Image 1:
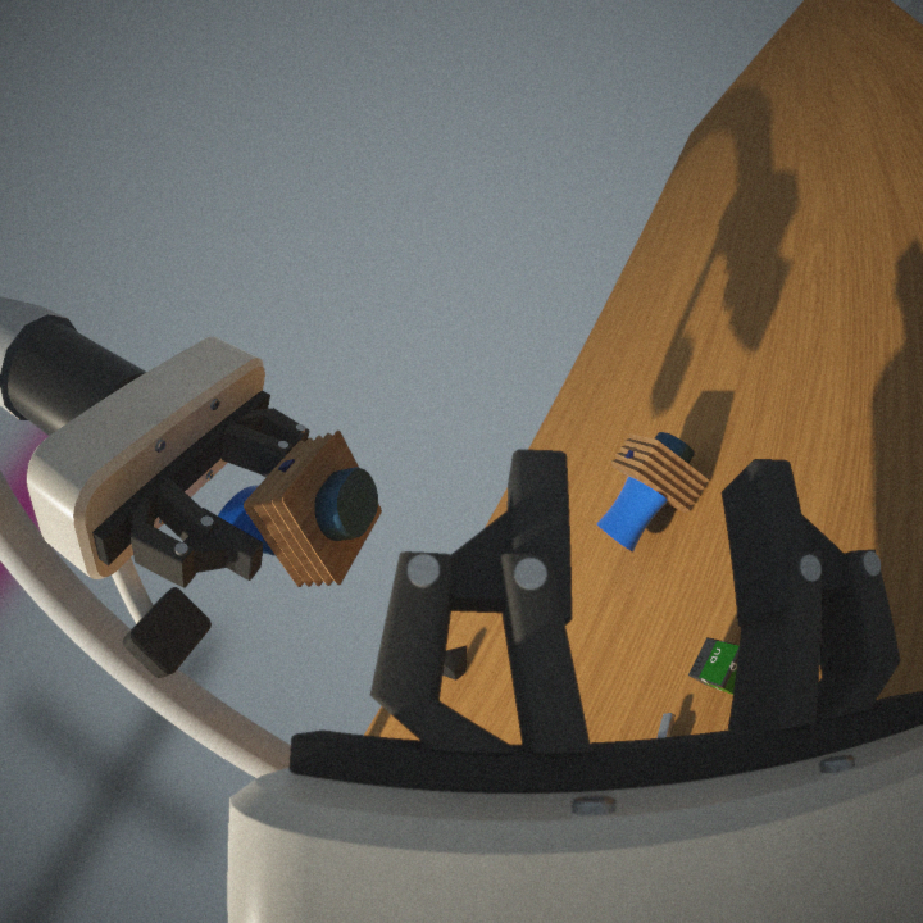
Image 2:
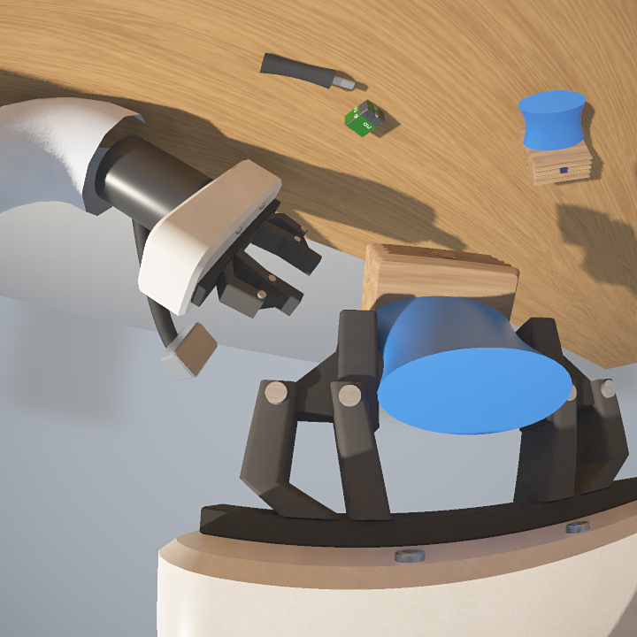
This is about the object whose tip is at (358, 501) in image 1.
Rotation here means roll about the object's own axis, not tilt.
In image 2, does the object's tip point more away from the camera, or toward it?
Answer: Away
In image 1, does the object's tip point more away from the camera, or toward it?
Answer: Toward
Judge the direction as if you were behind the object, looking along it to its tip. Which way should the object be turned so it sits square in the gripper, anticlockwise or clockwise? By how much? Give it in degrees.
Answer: 2 degrees anticlockwise
